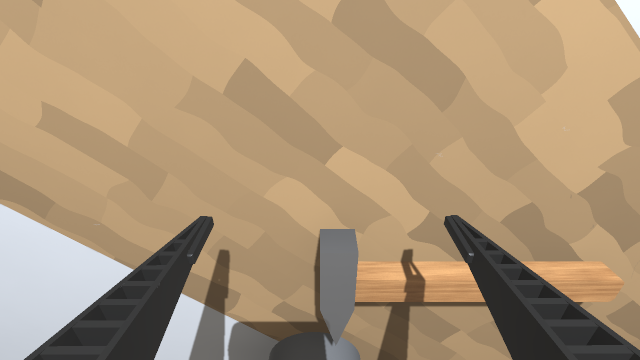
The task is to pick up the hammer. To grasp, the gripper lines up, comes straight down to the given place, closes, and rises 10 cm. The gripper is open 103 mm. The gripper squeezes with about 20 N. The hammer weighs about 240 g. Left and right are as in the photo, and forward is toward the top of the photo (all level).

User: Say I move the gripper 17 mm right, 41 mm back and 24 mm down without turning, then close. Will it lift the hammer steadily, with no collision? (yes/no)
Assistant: yes
